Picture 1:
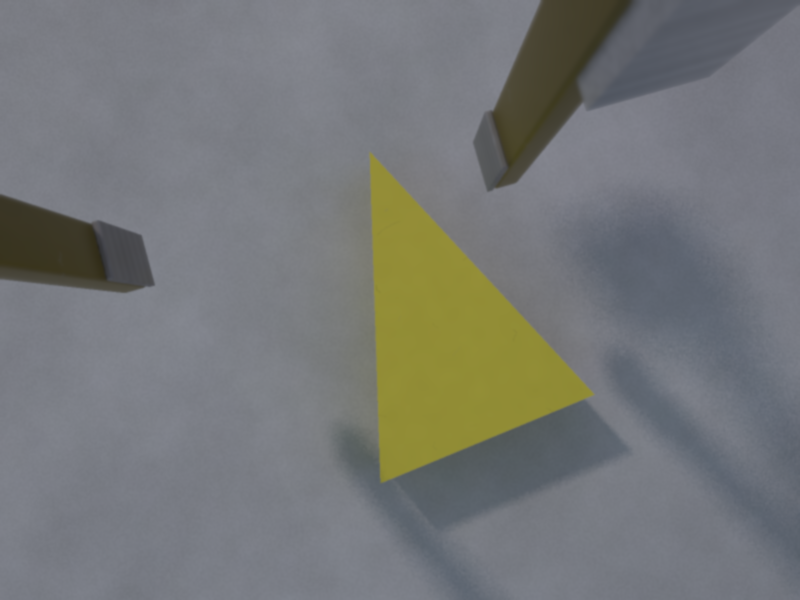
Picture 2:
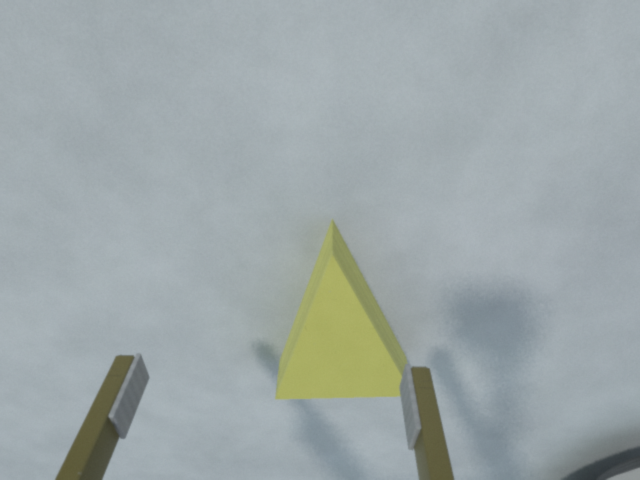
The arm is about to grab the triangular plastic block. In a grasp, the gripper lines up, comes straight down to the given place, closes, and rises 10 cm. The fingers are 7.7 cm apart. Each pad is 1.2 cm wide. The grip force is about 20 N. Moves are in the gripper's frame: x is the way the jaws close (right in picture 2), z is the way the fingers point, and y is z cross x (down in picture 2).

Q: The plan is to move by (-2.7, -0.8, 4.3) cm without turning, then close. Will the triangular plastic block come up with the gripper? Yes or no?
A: No

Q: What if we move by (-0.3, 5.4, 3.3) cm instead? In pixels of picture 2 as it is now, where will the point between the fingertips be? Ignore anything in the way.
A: (278, 377)

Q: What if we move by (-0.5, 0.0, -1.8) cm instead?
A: (247, 429)

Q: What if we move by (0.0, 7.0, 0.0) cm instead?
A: (279, 473)

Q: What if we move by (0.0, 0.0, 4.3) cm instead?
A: (286, 273)

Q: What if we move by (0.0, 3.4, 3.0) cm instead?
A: (284, 357)

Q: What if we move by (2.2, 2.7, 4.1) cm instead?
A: (338, 326)

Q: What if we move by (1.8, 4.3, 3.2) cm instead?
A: (327, 366)

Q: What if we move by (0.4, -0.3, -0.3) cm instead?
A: (286, 372)
